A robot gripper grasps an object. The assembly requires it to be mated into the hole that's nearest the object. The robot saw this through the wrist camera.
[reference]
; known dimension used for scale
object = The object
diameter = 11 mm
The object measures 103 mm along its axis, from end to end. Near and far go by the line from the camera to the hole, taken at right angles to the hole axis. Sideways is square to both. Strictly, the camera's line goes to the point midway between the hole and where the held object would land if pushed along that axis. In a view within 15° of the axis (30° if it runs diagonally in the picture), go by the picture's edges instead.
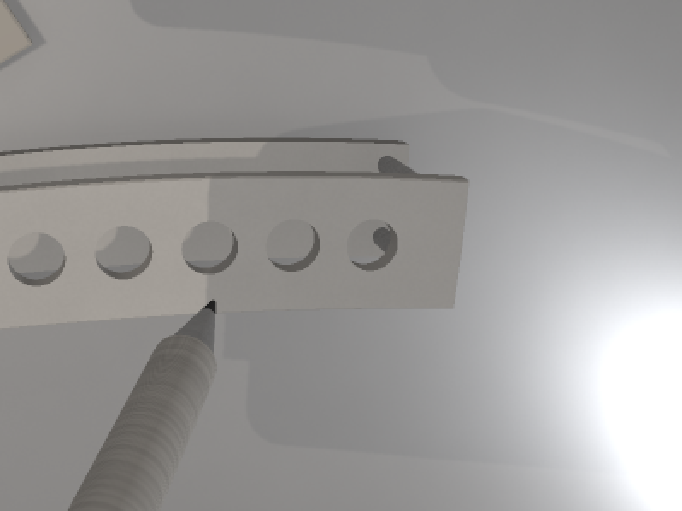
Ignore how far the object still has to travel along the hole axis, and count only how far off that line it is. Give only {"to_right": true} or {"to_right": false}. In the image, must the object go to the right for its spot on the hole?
{"to_right": true}
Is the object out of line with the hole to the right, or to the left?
left
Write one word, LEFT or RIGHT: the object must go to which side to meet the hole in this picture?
RIGHT
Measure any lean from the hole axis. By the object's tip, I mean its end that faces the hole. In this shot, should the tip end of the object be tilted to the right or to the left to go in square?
It should be tilted to the left.
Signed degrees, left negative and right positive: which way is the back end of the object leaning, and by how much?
-21°
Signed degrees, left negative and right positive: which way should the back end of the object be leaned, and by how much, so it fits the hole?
+21°
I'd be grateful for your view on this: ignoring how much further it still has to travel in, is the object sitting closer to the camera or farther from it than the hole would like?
farther
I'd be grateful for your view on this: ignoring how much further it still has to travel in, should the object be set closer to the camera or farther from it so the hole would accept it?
closer
